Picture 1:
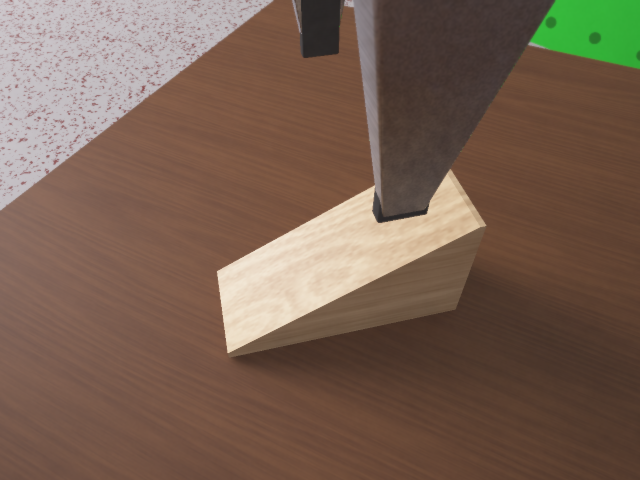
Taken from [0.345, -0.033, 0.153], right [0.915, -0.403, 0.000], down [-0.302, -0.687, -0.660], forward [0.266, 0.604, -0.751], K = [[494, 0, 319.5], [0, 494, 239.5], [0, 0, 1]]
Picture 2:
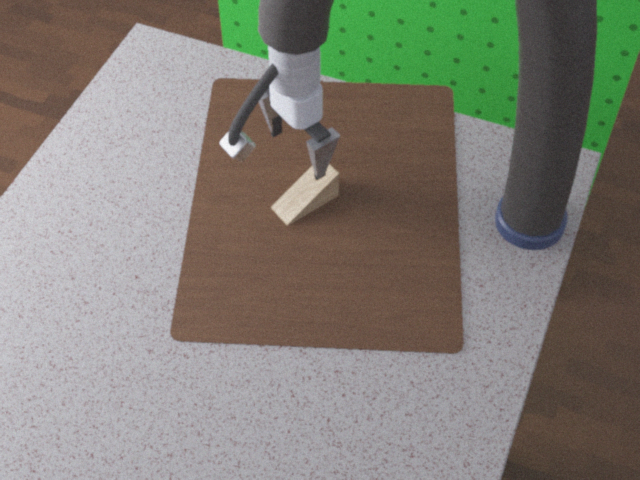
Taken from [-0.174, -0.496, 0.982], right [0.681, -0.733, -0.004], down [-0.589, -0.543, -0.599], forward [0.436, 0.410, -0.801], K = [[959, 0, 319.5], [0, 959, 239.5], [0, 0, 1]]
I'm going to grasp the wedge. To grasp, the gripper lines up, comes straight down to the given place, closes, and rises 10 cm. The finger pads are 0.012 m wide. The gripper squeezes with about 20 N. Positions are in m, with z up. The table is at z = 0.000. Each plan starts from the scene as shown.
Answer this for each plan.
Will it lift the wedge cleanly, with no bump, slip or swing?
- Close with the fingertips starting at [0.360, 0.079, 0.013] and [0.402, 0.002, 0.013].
No
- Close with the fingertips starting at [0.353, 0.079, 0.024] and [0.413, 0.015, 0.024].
No
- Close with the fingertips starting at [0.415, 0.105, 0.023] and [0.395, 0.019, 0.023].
Yes
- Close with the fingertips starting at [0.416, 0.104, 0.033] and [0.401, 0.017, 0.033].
Yes
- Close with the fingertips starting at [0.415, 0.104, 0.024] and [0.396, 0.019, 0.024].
Yes
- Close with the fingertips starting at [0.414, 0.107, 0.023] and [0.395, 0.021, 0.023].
Yes
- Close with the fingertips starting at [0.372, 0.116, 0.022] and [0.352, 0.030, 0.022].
No
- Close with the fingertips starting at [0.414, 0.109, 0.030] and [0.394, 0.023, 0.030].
Yes
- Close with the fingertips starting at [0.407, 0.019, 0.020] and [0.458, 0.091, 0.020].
Yes
